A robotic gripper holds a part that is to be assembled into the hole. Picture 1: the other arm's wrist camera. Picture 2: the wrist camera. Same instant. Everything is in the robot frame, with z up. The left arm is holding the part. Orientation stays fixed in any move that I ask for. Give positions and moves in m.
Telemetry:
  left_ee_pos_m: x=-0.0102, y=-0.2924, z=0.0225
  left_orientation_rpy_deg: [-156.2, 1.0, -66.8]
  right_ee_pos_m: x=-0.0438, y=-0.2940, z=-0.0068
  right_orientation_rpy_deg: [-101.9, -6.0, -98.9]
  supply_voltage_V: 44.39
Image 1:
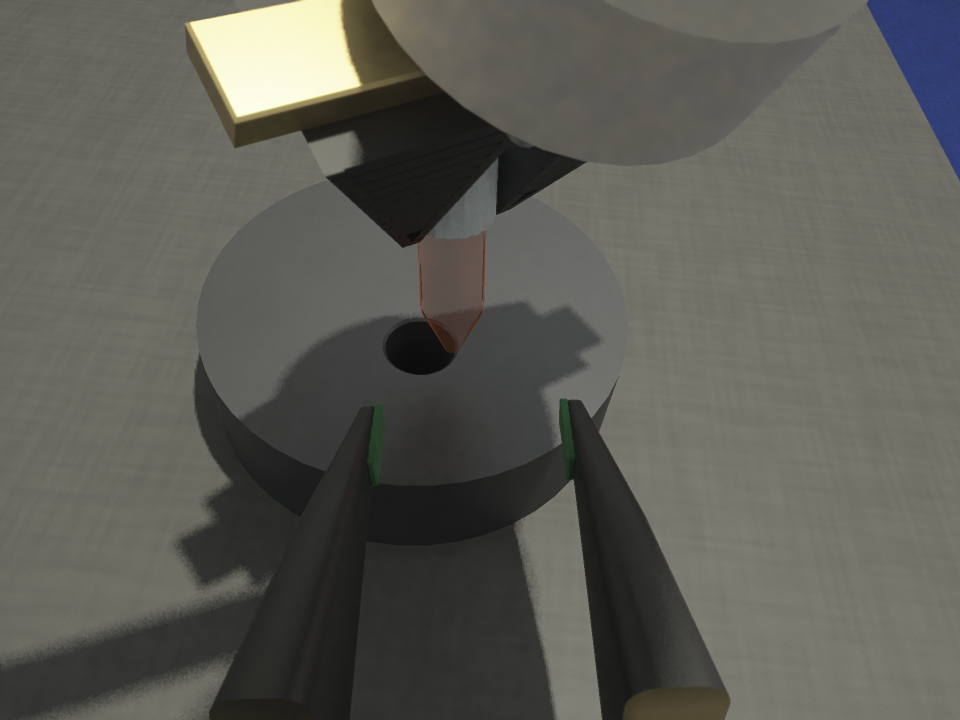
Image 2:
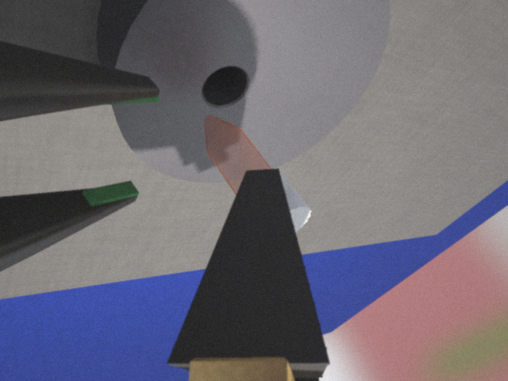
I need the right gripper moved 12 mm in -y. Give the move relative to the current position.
x=0.0000, y=-0.0120, z=0.0000

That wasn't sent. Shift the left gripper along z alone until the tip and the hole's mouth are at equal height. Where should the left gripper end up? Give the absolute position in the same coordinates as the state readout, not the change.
x=-0.0102, y=-0.2924, z=0.0131

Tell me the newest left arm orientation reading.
[-156.2, 1.0, -66.8]
